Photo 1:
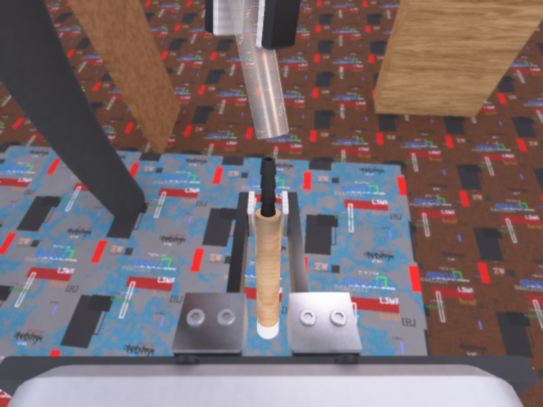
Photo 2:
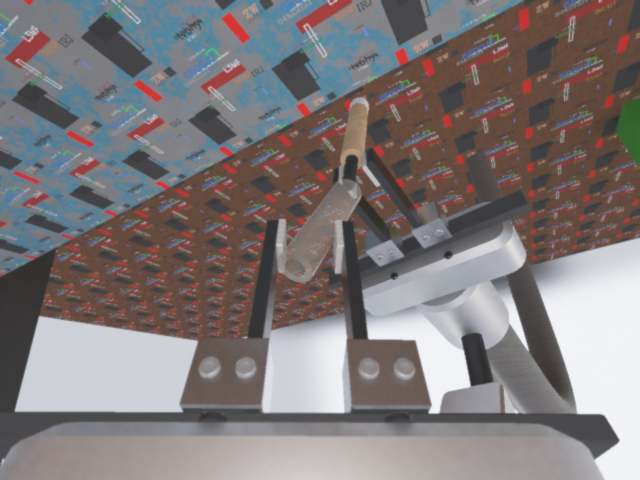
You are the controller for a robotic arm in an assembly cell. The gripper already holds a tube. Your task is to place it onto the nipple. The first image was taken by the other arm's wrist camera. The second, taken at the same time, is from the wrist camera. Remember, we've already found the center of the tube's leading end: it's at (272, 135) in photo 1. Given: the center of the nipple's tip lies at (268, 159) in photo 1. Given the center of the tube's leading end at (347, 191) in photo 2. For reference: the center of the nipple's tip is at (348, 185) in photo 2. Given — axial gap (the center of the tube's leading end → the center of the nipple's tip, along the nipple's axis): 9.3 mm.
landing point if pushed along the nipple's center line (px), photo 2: (349, 180)
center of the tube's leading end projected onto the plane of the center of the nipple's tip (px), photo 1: (272, 157)
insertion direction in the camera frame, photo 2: [0.13, -0.63, 0.77]
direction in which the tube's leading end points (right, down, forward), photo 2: [0.38, -0.57, 0.73]
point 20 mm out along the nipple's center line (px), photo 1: (268, 108)
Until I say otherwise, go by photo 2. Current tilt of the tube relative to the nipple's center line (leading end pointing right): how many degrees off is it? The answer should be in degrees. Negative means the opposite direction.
14.9
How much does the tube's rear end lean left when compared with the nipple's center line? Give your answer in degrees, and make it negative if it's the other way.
14.9
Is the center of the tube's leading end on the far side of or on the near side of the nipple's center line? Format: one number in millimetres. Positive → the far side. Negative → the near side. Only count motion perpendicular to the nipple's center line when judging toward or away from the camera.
-2.6
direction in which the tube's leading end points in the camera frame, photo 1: [0.19, 0.91, 0.36]
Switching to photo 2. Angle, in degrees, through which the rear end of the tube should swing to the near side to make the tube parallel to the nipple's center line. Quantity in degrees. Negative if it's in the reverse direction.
0.0
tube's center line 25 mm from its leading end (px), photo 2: (326, 222)
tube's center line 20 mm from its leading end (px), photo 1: (262, 80)
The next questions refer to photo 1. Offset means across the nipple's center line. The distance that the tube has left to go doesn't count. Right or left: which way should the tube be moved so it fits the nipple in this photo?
left
